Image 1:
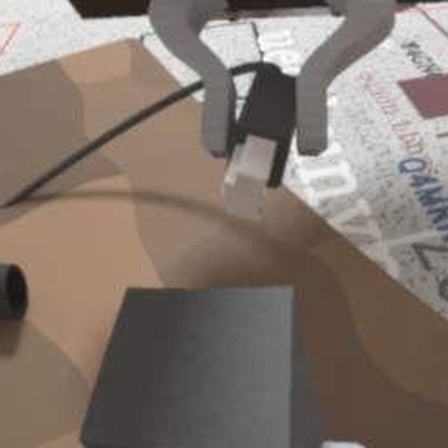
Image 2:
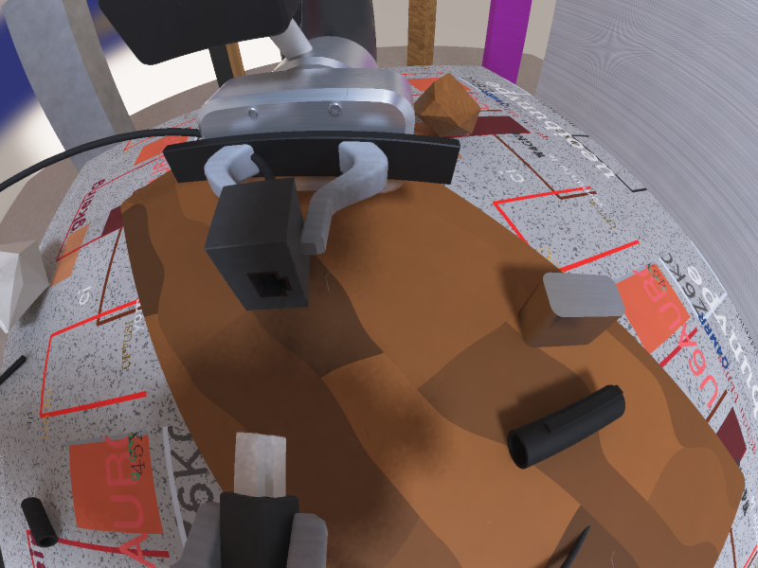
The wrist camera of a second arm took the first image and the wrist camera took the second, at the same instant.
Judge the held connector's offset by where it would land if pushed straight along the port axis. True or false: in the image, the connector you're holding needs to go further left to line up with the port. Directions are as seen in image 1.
False

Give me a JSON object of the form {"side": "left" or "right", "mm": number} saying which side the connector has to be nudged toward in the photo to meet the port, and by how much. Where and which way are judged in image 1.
{"side": "right", "mm": 2}

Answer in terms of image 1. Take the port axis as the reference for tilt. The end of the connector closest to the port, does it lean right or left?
It leans left.

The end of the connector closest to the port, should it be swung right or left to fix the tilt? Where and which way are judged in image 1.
It should be swung right.

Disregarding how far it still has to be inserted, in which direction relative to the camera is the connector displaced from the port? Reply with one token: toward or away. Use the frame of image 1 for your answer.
toward

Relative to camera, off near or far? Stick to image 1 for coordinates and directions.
Near

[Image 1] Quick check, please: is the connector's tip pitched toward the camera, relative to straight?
No

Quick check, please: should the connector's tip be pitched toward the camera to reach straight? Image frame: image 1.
Yes
